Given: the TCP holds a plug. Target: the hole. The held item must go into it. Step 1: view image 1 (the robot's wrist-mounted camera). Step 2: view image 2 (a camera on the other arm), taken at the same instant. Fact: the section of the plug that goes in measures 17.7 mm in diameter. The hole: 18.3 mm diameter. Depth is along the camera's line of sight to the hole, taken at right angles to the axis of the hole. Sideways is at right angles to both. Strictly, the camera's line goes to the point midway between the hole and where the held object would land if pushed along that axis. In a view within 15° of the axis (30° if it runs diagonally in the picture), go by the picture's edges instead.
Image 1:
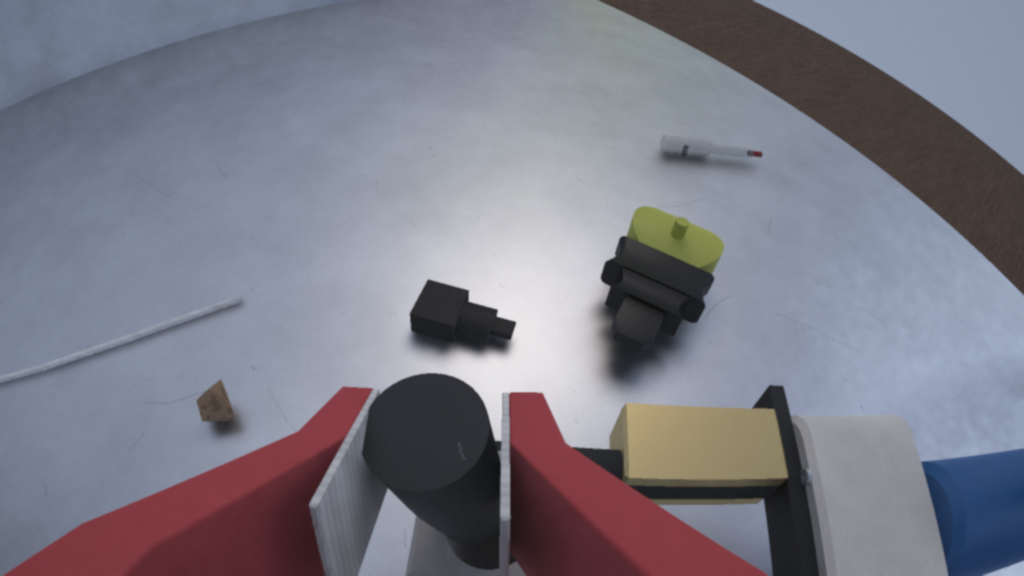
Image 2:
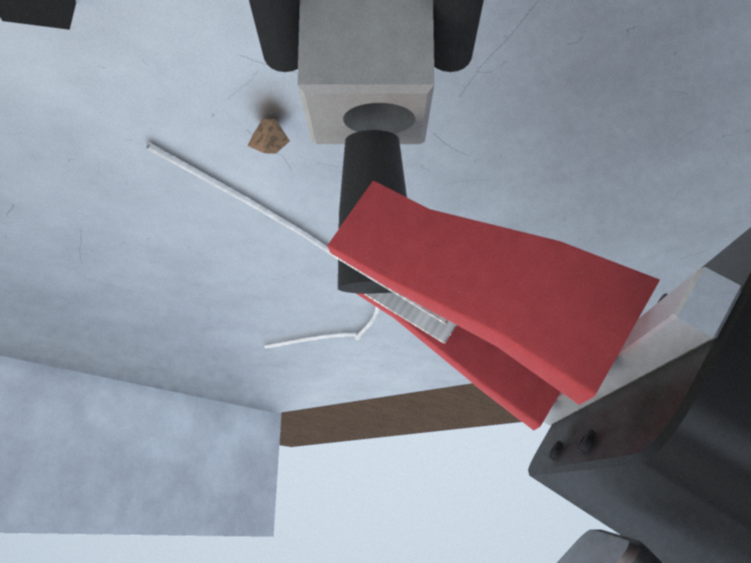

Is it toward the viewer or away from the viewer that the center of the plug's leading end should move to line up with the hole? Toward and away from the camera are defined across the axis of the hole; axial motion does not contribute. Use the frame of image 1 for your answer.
toward
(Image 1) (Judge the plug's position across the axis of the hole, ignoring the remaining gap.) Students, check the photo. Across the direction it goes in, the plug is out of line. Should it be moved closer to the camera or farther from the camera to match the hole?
Closer
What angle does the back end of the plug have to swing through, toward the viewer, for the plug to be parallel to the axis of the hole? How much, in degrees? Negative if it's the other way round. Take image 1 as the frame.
-0.4
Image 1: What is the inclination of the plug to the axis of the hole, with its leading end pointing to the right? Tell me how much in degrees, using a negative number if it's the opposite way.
2.2
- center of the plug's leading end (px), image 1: (471, 512)
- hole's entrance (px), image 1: (490, 527)
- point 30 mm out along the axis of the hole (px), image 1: (467, 472)
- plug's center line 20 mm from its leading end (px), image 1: (450, 477)
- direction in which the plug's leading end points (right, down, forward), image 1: [0.13, 0.68, 0.72]
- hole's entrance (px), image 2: (379, 119)
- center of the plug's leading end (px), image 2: (372, 140)
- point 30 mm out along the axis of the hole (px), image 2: (379, 234)
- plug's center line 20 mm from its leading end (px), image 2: (373, 216)
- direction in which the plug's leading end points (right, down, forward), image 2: [-0.02, -0.98, 0.18]
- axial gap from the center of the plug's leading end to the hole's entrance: 4.2 mm
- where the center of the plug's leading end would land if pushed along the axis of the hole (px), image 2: (372, 125)
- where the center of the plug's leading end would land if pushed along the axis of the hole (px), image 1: (474, 518)
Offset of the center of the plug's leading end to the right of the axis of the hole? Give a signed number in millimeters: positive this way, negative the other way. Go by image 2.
-1.8
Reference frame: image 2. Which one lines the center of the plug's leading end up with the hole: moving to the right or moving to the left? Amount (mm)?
right, 1.8 mm
